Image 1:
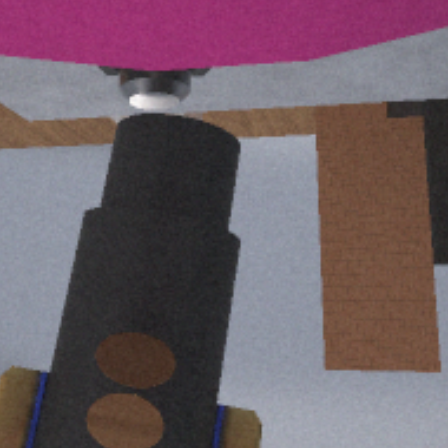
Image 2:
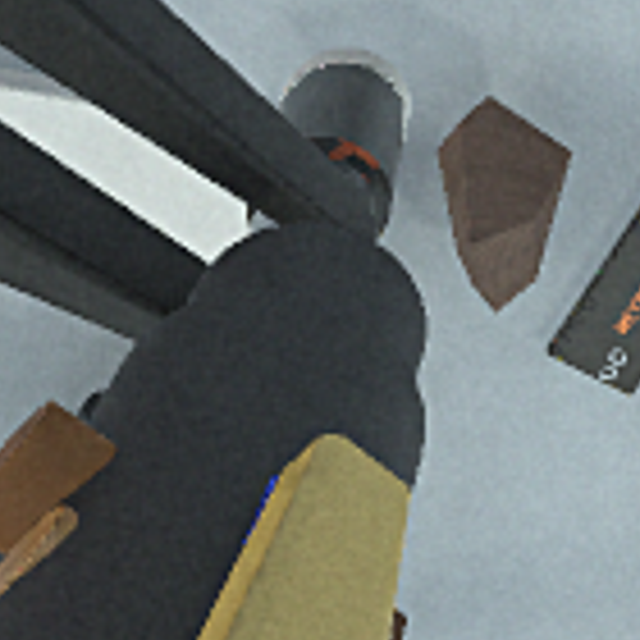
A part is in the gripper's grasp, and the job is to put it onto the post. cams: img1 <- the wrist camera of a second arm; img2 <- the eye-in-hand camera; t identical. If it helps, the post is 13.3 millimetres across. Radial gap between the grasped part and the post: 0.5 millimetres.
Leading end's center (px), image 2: x=308, y=326
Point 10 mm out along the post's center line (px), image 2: x=273, y=375
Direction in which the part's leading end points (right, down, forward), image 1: [0.17, -0.93, 0.31]

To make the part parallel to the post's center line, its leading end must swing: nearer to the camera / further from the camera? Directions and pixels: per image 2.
Further

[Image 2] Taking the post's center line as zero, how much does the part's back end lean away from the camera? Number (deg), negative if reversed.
8

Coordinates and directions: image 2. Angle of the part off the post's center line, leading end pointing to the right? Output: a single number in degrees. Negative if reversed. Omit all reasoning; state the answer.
5

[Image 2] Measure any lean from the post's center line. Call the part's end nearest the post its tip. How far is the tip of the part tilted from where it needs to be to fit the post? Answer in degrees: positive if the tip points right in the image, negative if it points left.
+5°

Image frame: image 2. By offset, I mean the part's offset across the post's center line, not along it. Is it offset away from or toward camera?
Toward

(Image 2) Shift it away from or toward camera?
Away
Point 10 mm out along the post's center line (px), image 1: x=153, y=153
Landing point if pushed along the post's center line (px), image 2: x=315, y=299
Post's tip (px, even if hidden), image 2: x=284, y=333
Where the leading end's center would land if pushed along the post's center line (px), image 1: x=179, y=101
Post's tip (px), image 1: x=154, y=101

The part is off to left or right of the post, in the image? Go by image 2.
Right

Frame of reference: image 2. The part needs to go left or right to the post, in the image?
Left
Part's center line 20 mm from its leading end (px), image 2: x=260, y=444
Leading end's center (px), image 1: x=178, y=136
